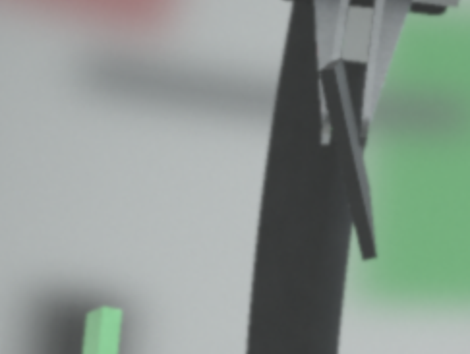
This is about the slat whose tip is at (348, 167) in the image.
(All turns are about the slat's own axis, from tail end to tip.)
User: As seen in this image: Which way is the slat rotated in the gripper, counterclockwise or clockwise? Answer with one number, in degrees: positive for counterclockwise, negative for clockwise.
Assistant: 18
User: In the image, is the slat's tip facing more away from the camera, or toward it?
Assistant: toward
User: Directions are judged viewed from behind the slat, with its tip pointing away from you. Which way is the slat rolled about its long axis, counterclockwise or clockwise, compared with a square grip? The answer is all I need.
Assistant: clockwise
